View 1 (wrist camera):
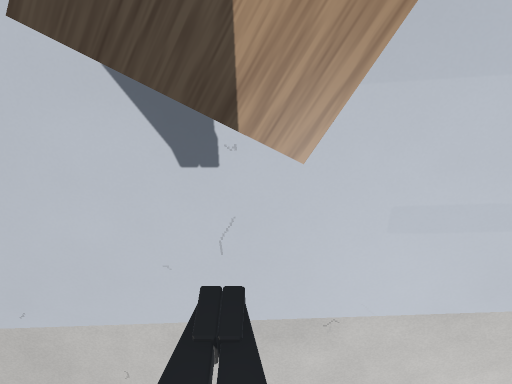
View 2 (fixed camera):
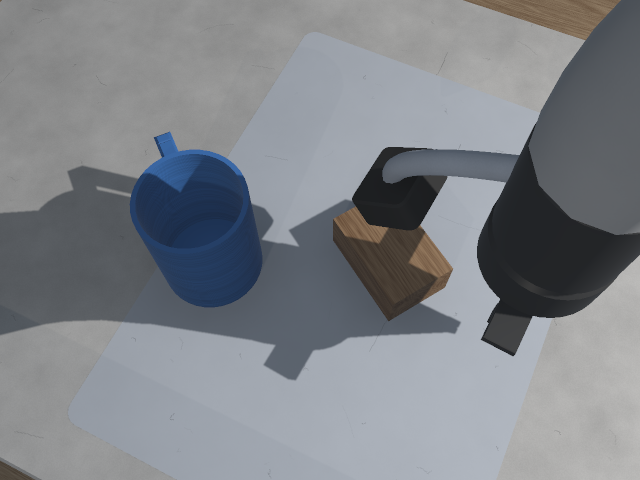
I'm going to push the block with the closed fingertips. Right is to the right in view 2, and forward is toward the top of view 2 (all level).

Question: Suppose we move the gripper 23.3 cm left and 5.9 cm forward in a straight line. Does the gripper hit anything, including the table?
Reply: Yes.
